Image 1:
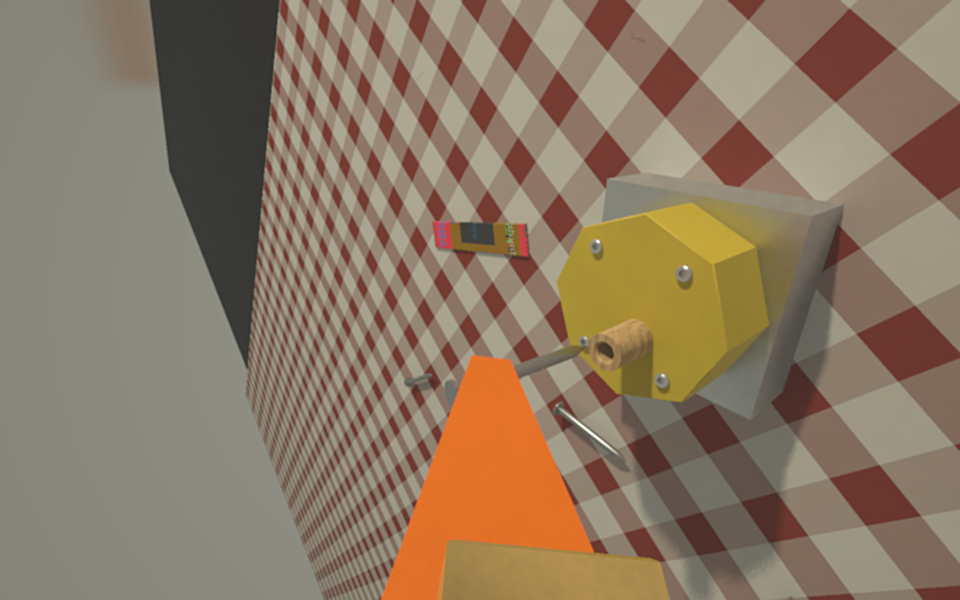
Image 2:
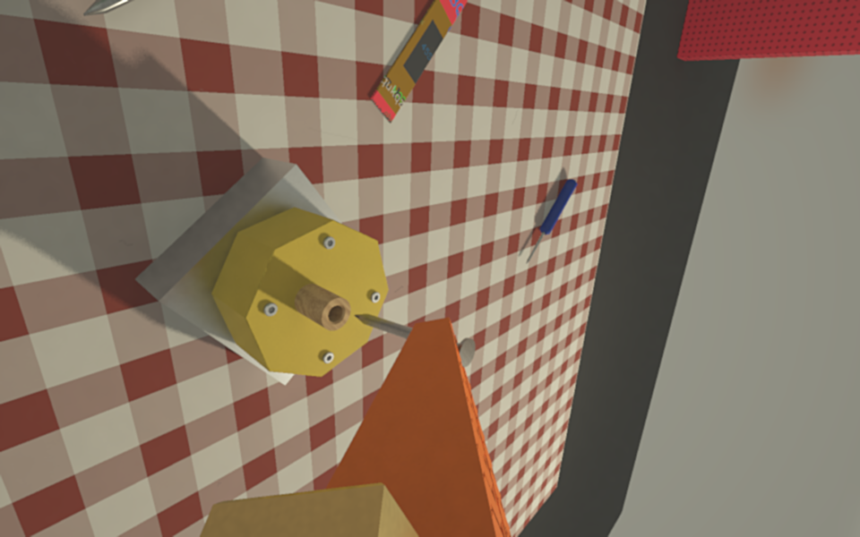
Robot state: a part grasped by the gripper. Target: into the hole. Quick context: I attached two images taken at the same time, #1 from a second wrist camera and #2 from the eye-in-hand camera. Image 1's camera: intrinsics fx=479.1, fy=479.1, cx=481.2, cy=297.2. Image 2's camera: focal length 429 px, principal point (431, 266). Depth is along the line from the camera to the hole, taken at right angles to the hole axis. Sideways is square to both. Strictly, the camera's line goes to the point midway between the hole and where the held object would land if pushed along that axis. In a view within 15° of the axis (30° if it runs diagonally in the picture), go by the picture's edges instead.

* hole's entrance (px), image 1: (604, 352)
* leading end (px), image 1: (586, 346)
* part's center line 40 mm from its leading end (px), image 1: (462, 392)
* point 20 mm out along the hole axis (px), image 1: (555, 376)
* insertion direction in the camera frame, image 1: [0.77, -0.24, 0.59]
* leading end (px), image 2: (354, 315)
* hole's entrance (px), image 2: (336, 314)
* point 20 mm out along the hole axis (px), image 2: (378, 337)
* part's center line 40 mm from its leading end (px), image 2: (458, 350)
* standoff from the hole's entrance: 4.5 mm
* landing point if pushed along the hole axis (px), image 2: (346, 310)
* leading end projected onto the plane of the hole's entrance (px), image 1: (596, 341)
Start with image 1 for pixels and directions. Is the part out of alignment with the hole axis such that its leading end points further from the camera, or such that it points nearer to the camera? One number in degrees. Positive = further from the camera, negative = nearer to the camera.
-6
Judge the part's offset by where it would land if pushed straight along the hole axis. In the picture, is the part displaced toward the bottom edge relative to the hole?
No
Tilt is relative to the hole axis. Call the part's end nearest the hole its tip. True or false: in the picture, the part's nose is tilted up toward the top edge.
False
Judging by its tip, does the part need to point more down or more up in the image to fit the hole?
up
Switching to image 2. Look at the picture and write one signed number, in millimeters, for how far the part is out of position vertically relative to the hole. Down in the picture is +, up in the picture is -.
-2.5 mm
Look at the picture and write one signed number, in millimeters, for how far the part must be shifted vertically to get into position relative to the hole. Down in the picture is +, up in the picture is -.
+2.5 mm
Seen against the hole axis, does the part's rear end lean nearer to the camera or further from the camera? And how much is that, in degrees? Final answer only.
0°
